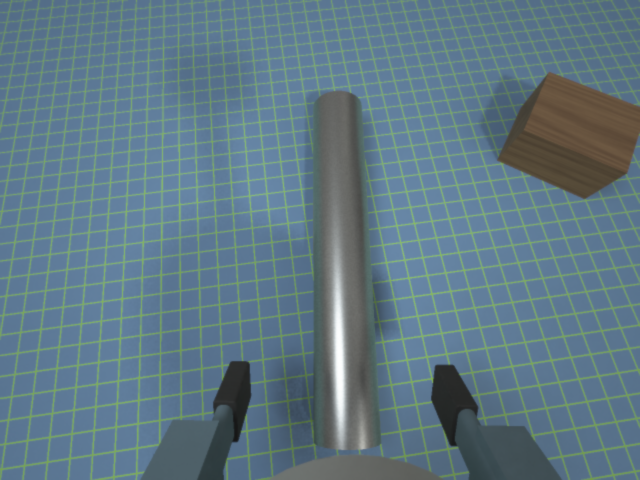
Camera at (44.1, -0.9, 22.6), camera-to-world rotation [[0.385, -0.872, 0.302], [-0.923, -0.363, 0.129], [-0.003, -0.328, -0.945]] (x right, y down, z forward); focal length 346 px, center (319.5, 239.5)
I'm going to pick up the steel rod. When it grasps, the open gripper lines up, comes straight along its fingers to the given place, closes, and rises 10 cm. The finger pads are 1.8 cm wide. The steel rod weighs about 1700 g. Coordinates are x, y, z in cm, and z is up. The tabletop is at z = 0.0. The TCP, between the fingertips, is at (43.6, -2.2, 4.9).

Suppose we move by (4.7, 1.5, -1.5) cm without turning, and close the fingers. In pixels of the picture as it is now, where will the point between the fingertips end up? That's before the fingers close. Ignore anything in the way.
(345, 284)

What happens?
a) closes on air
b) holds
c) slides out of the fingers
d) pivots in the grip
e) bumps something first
c

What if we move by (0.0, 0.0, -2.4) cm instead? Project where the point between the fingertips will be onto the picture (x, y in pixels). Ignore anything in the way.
(338, 378)
